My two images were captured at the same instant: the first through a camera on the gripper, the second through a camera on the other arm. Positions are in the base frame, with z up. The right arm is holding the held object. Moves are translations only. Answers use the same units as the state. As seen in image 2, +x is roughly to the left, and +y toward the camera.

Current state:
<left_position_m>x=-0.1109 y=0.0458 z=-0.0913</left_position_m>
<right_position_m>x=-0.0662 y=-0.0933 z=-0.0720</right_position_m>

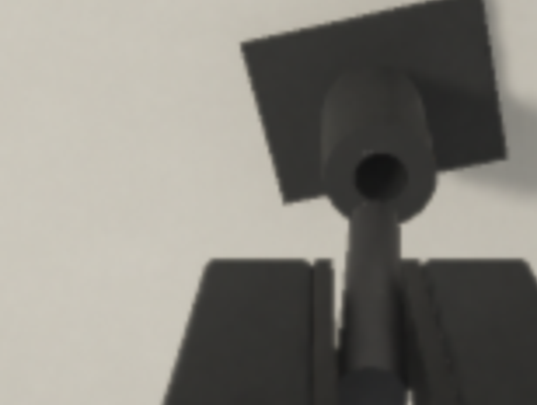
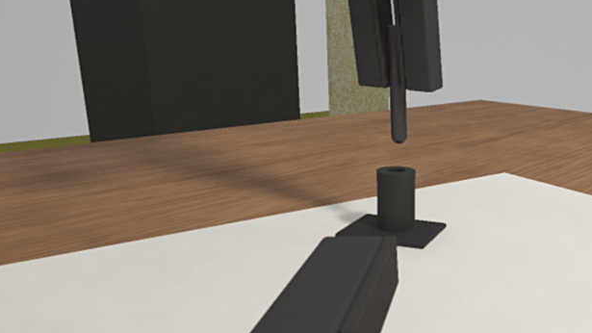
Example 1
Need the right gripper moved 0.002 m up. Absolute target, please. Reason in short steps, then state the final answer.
Now at x=-0.0662 y=-0.0933 z=-0.0720
Move by x=0.0000 y=0.0000 z=0.0020
x: -0.0662 + 0.0000 = -0.0662
y: -0.0933 + 0.0000 = -0.0933
z: -0.0720 + 0.0020 = -0.0700
=> x=-0.0662 y=-0.0933 z=-0.0700
